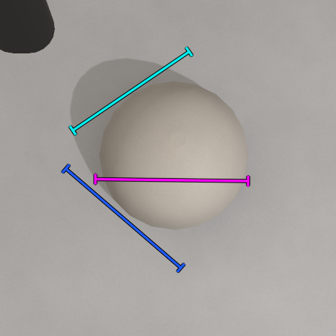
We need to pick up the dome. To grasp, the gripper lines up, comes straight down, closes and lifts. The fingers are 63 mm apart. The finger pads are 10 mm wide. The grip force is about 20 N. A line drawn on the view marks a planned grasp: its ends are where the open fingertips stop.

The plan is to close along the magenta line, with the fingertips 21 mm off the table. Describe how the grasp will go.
It slips out of the fingers as they lift.
